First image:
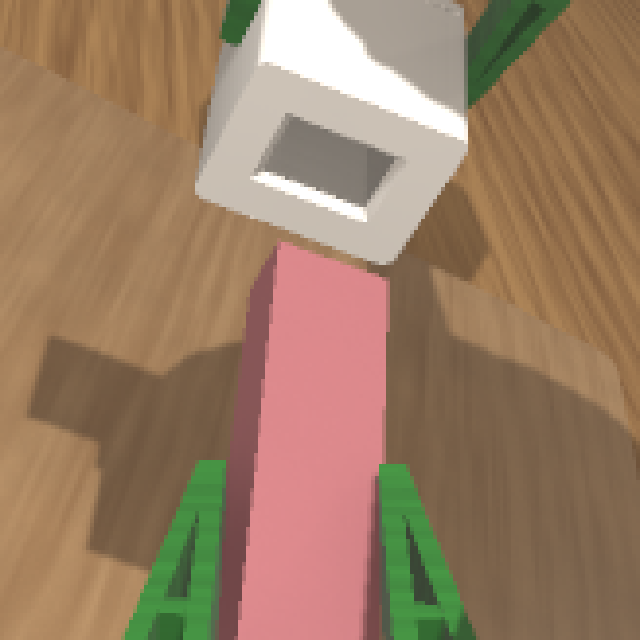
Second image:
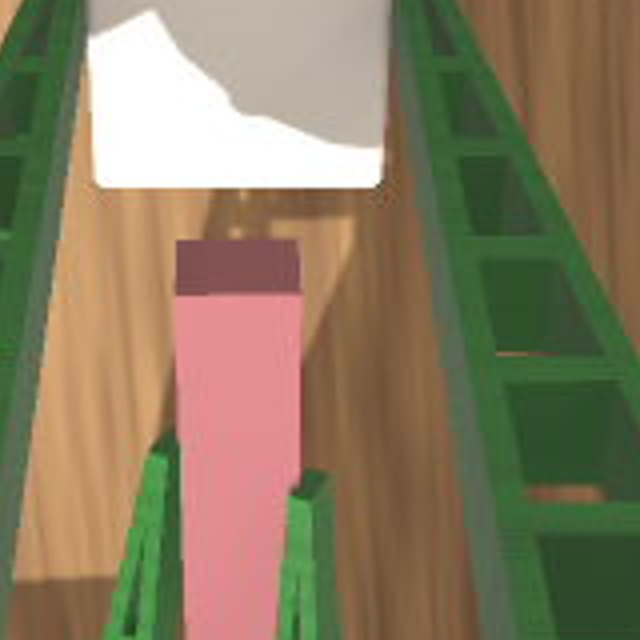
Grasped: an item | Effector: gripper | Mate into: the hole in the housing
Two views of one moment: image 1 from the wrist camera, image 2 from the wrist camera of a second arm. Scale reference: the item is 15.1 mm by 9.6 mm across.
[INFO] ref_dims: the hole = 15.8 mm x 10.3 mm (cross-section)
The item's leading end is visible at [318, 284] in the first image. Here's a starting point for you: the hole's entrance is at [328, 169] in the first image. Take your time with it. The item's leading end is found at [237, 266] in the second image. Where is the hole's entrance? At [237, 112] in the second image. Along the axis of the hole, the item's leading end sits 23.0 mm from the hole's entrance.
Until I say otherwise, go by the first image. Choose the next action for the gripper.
It's lined up and straight, so push it straight in.

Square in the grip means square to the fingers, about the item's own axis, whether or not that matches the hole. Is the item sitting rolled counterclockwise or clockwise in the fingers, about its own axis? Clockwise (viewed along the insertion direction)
Clockwise
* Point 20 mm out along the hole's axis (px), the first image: [319, 267]
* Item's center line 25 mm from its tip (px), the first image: [307, 434]
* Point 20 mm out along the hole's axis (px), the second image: [237, 246]
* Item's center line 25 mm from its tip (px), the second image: [239, 415]
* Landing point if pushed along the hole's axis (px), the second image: [237, 111]
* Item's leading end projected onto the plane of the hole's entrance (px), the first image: [328, 169]
